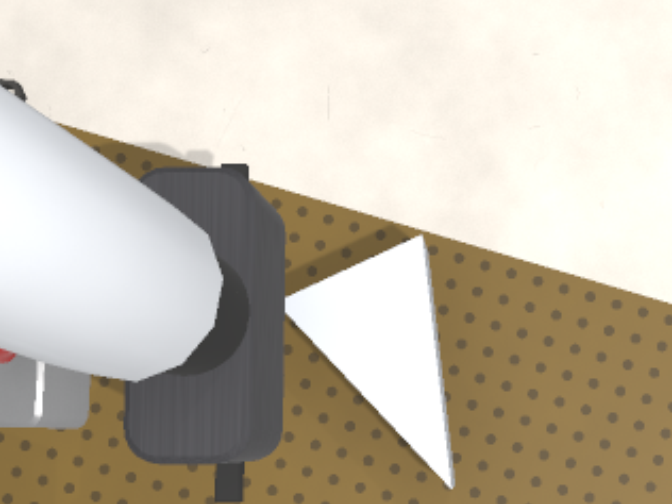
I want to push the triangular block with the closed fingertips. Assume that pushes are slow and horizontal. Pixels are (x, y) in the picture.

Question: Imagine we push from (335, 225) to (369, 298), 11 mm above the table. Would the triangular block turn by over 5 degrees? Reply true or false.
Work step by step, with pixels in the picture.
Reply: In the picture, it goes mostly down.
The center of mass is at (387, 345).
The push's line passes through the center of mass.
Pushing down, through the center of mass, slides it with almost no turn.
Answer: false
